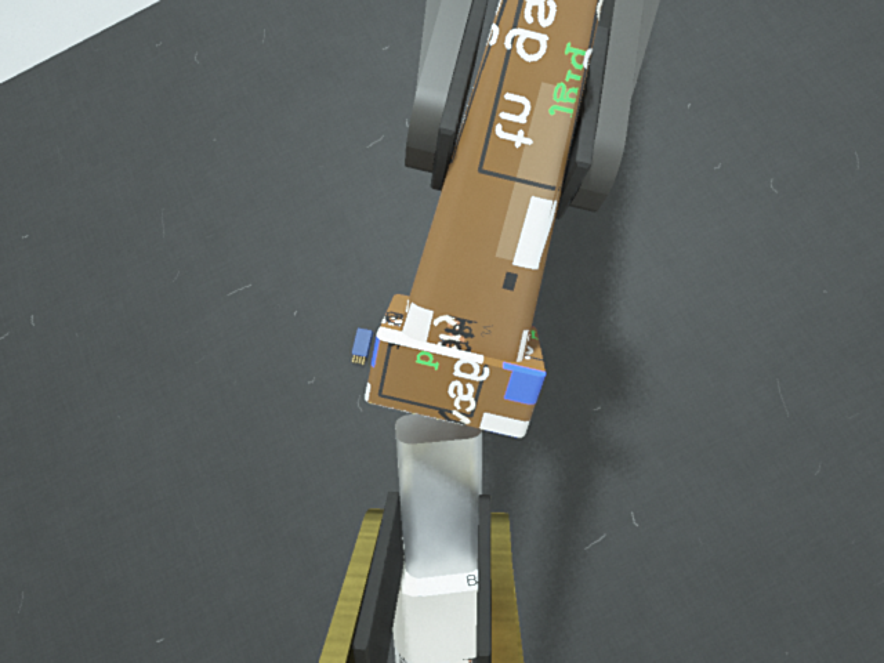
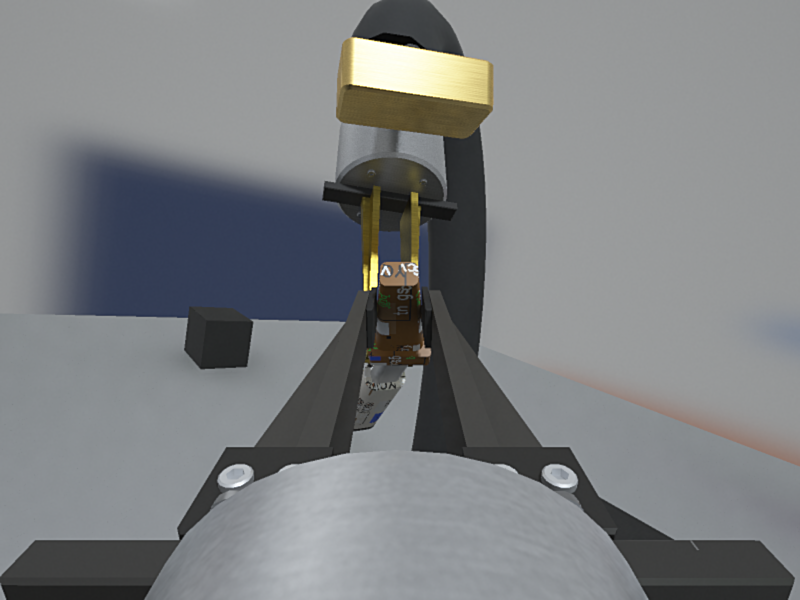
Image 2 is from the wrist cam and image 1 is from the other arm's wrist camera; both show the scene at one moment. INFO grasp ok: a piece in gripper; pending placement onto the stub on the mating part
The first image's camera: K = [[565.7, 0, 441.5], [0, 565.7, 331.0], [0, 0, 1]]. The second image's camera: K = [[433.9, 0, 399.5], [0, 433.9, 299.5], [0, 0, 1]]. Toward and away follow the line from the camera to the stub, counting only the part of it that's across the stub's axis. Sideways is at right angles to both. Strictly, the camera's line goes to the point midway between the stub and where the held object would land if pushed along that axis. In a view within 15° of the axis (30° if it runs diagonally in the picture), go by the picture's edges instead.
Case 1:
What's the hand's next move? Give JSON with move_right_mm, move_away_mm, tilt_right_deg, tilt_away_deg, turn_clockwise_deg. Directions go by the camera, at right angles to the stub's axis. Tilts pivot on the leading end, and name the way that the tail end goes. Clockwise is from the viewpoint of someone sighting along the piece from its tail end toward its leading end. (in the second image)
{"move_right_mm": 1.3, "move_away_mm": 1.6, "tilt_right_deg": 11, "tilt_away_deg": 9, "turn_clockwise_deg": -11}
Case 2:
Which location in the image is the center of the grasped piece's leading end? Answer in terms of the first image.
(448, 390)
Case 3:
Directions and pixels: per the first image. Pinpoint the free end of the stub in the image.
(438, 426)
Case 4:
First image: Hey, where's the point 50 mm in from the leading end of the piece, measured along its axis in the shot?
(522, 107)
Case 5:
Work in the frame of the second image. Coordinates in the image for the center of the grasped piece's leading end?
(399, 344)
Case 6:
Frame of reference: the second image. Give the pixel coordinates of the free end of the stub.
(399, 349)
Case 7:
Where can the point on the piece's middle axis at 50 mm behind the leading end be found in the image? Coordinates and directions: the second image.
(399, 294)
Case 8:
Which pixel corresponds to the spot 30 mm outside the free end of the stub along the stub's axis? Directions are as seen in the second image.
(415, 322)
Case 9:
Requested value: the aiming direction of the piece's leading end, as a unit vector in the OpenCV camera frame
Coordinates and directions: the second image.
[0.00, 0.47, 0.88]
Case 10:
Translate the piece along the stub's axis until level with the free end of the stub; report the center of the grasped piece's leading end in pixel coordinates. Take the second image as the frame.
(395, 351)
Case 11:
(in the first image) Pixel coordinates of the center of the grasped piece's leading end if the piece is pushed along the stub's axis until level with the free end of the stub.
(448, 424)
